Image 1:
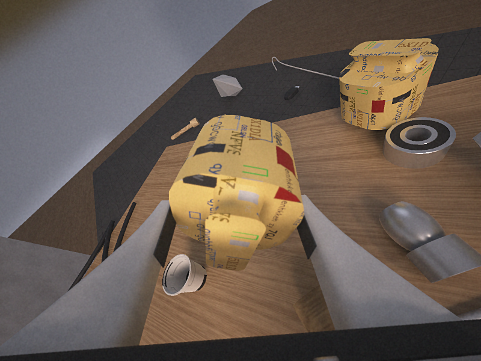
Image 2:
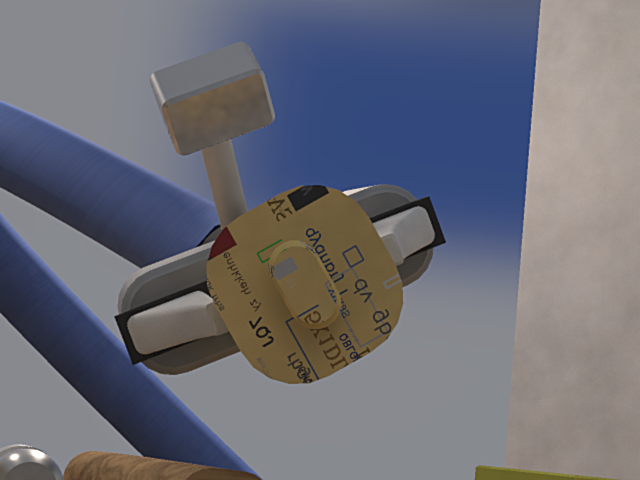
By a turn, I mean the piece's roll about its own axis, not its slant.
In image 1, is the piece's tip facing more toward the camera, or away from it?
Away
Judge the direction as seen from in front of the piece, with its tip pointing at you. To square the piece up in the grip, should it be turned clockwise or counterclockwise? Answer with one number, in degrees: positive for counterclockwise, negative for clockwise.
-8
